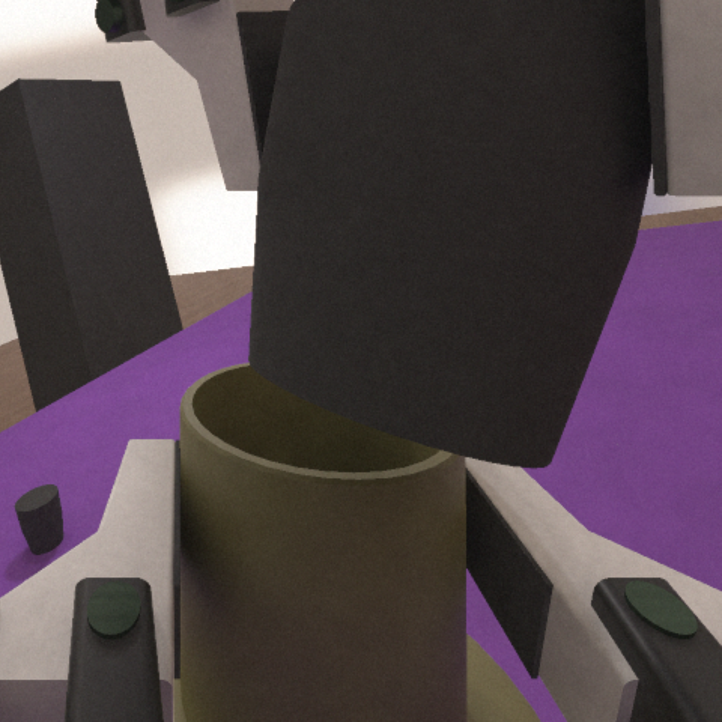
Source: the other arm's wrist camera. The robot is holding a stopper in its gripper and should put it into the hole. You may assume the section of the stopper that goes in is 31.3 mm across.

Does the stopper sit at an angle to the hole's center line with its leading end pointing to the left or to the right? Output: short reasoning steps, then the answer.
Leading end at (382, 399)
30 mm back along its center line: (441, 92)
If it were straight, that would be at (381, 73)
The difference has a component of 68.1 px to the right
At about 11.39 px/mm, that's 68.1 / 11.39 = 6.0 mm
Its rear end leans asin(6.0 / 30) = 12° that way, so its leading end points to the left
Answer: Left
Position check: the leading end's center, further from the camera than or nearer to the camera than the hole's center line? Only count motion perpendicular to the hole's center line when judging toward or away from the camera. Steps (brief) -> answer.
Leading end at (382, 399), hole at (312, 404)
Gap along the axis ≈ 9.3 mm
Pushed straight in, it lands at (383, 501)
Its miss has a component of 84.1 px nearer to the camera
Scale that way ≈ 4.32 px/mm
Offset = 84.1 / 4.32 = 19.5 mm
Answer: Nearer
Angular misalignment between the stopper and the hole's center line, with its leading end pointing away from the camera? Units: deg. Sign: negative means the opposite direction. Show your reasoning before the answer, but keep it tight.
If it were straight, the stopper would be seen about 69° from end-on
It's seen about 81° from end-on
Its rear end leans 81 - 69 = 12° further from the camera, so its leading end points nearer to the camera
Answer: -12
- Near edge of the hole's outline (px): (304, 468)
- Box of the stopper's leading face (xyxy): [248, 354, 550, 467]
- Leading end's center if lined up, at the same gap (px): (312, 333)
